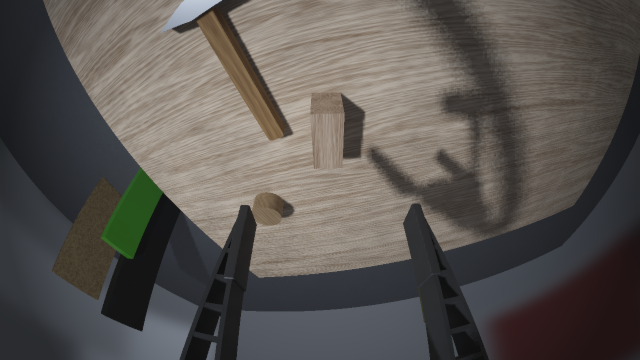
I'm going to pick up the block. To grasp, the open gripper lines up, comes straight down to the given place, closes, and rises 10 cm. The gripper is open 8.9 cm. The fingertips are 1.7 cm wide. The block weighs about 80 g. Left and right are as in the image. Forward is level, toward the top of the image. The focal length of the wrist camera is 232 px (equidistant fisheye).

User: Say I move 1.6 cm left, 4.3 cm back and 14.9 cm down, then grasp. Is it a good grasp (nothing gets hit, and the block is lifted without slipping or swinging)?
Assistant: Yes

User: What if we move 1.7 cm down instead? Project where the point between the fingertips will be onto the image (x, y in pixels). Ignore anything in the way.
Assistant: (330, 192)

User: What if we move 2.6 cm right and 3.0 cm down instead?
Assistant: (369, 178)
